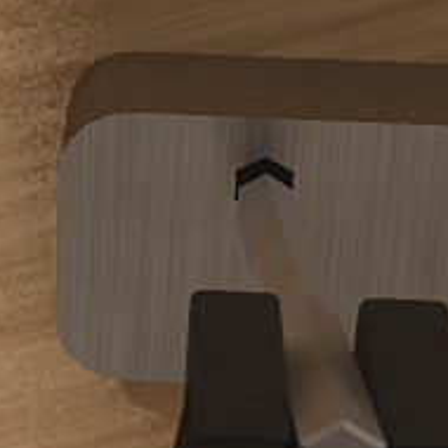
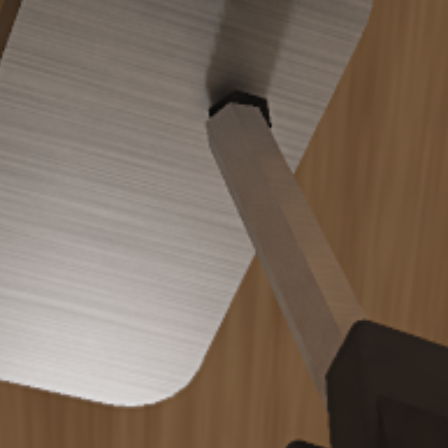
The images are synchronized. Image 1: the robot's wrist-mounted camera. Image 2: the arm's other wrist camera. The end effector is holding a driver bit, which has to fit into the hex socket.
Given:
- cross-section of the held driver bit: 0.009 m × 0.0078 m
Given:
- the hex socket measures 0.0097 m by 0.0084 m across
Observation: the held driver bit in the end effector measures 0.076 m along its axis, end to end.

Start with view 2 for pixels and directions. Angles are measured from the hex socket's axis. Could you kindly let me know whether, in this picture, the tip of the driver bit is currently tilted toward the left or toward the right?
The tip is tilted toward the left.

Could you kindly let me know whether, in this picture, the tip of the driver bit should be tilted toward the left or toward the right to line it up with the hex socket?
The tip should be tilted toward the right.

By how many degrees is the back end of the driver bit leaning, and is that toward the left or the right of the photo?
10°, toward the right.

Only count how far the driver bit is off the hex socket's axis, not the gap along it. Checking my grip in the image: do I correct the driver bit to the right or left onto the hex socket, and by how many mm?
Right, 1.2 mm

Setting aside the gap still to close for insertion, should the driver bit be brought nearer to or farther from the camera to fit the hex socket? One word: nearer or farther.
farther

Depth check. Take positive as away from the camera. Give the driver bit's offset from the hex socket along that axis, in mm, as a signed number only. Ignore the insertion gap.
-0.7

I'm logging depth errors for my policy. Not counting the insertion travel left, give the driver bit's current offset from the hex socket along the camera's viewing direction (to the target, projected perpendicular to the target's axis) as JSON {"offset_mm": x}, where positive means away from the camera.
{"offset_mm": -0.7}

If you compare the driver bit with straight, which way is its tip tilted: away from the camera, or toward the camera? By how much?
Toward the camera, 7 degrees

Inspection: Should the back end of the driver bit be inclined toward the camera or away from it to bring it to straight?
The back end should be inclined 7° toward the camera.
